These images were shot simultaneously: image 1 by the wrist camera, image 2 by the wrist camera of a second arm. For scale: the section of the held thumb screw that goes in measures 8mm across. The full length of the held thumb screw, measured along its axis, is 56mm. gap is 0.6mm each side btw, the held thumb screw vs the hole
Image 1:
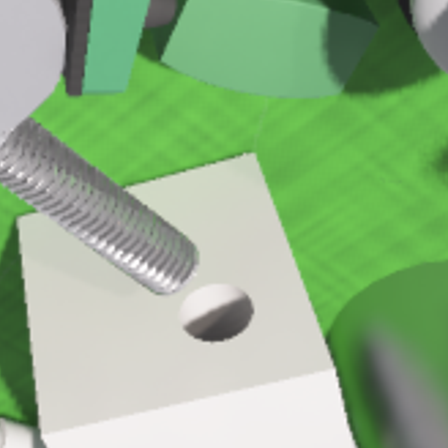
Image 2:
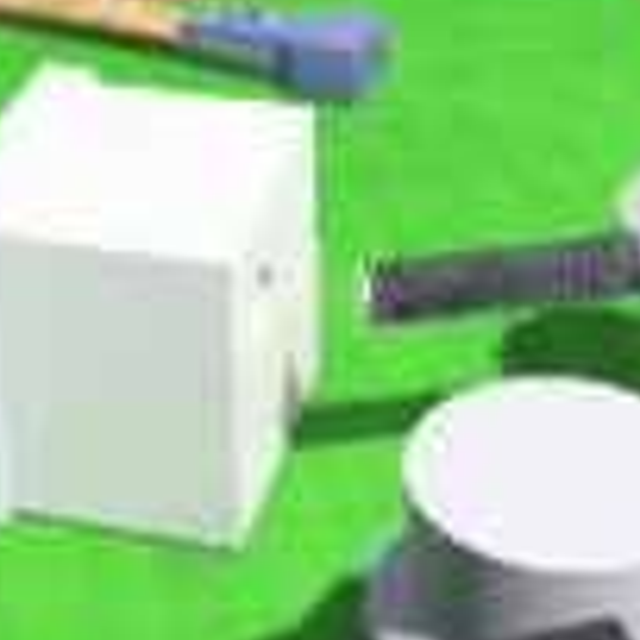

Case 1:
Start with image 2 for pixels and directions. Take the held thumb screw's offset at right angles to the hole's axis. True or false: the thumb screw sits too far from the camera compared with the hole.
True
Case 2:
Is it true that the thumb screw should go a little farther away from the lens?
No
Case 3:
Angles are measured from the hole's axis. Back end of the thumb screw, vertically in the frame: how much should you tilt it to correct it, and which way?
14.9°, down
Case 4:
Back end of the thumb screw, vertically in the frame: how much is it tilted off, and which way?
14.9°, up
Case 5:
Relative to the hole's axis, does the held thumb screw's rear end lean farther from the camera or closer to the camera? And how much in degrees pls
21.0 deg farther
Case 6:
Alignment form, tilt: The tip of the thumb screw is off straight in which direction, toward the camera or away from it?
The tip is off straight by 21.0° toward the camera.
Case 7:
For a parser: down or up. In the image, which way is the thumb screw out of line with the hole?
up
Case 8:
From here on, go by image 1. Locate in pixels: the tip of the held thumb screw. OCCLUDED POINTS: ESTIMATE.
(173, 268)
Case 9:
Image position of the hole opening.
(215, 312)
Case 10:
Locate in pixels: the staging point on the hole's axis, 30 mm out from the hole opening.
(161, 141)
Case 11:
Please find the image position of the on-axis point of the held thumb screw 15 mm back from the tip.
(92, 207)
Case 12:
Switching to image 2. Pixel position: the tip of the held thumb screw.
(360, 296)
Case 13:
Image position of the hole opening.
(261, 303)
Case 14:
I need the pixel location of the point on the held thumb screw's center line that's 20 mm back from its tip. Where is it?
(535, 275)
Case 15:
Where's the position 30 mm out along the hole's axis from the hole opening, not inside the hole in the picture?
(531, 342)
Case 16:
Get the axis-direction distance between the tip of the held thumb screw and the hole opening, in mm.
10.5
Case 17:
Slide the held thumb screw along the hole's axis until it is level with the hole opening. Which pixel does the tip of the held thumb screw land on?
(268, 284)
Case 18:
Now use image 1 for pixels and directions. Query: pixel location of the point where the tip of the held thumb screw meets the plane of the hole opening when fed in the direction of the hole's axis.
(192, 322)
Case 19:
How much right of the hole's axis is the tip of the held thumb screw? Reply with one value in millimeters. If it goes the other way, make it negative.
-3.1
